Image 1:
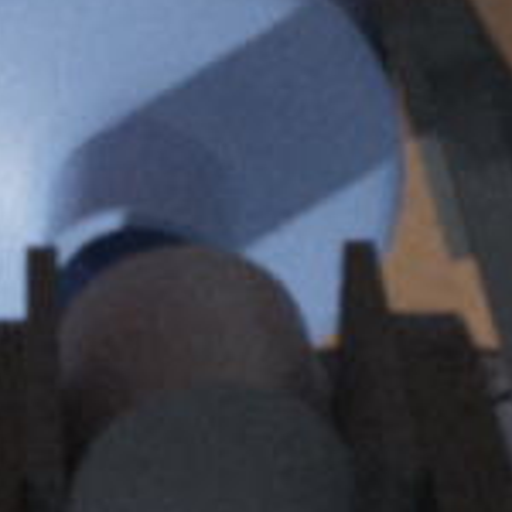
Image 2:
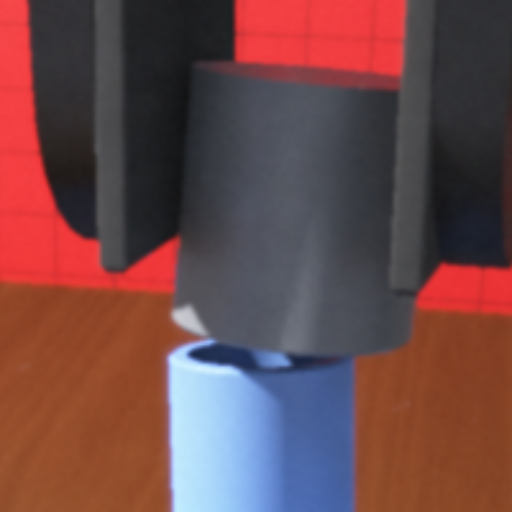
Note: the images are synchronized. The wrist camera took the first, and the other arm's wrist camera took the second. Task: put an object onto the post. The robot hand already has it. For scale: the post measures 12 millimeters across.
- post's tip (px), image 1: [137, 301]
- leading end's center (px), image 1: [181, 357]
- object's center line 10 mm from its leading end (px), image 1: [201, 451]
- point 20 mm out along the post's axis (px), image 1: [127, 489]
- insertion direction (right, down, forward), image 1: [0.03, -0.46, 0.89]
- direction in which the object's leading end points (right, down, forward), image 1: [-0.09, -0.46, 0.88]
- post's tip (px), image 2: [261, 352]
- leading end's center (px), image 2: [291, 328]
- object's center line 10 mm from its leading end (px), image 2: [308, 166]
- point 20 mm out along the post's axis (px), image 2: [257, 28]
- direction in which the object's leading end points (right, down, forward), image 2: [-0.08, 0.93, 0.35]
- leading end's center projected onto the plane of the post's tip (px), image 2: [291, 361]
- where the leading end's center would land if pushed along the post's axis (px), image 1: [181, 340]
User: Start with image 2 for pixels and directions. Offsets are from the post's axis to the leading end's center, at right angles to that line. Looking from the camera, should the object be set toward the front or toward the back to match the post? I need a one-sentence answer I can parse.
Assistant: It should be set toward the back.
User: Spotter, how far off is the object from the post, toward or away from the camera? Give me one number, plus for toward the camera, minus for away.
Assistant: +3 mm
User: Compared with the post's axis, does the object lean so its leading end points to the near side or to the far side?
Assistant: far side
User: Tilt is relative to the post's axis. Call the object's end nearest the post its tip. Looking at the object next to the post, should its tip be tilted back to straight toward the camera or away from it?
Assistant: Its tip should be tilted back toward the camera.
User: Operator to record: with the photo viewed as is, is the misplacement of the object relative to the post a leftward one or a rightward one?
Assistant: Rightward
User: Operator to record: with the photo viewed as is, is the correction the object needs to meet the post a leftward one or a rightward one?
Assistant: Leftward
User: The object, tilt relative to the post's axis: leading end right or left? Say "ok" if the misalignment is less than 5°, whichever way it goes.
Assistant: left
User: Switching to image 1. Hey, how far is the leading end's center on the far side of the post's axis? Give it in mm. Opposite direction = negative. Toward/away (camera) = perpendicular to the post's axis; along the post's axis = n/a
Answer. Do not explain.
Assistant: 2
